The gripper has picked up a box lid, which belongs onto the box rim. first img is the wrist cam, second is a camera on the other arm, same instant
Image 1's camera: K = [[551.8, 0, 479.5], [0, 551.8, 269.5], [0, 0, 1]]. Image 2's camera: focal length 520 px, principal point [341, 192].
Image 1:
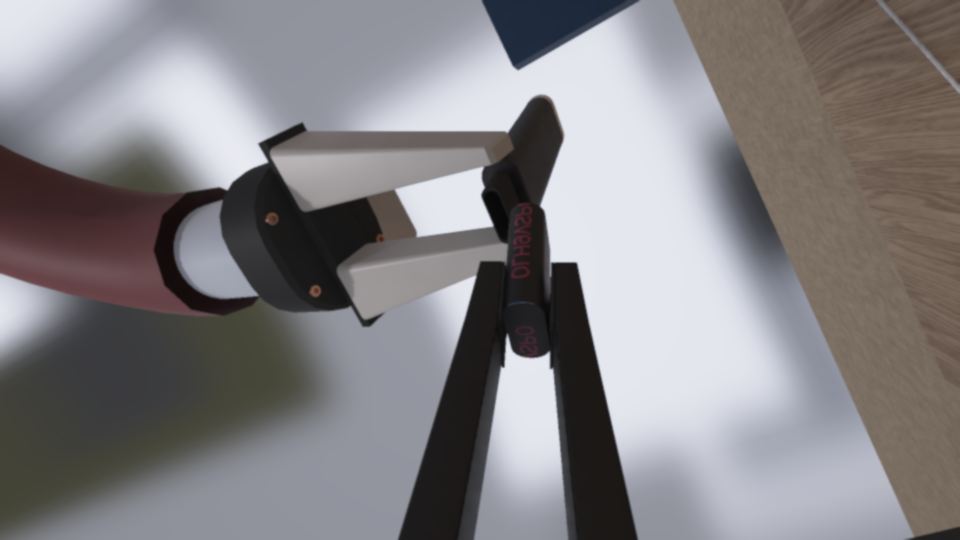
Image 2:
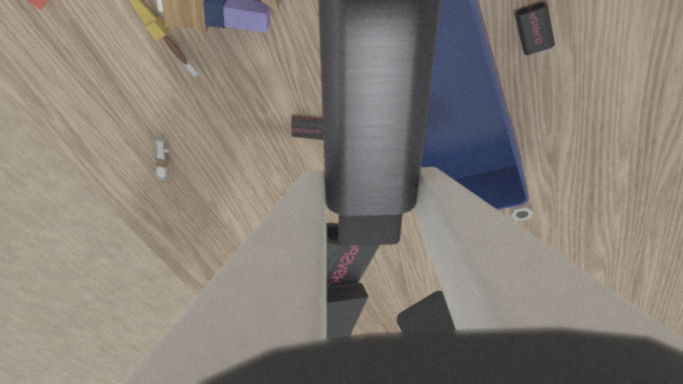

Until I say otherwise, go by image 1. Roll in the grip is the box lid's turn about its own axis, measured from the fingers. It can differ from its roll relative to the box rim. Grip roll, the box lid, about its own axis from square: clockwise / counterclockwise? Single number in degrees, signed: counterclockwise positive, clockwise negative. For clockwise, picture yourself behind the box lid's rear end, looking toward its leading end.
7
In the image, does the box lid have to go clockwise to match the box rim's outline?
No.
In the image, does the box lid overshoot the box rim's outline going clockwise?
Yes.
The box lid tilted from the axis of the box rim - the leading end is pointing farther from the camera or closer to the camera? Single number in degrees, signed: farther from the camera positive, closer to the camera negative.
-15
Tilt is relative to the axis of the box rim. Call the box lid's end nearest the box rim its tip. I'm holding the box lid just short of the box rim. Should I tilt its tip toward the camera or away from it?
Away from the camera.
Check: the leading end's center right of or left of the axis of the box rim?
Right
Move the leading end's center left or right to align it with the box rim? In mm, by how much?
Left, 10.3 mm
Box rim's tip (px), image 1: [499, 216]
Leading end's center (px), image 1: [530, 232]
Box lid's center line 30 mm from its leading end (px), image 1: [527, 317]
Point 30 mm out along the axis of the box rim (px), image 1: [475, 263]
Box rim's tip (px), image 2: [369, 238]
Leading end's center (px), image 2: [351, 233]
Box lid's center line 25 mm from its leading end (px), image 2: [327, 280]
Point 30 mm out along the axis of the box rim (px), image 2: [367, 299]
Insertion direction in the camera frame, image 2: [-0.01, -0.75, -0.66]
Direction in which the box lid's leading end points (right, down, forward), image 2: [0.34, -0.72, -0.61]
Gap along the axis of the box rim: 7.3 mm
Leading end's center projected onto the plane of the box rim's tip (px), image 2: [352, 217]
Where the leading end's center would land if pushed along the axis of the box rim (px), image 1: [534, 221]
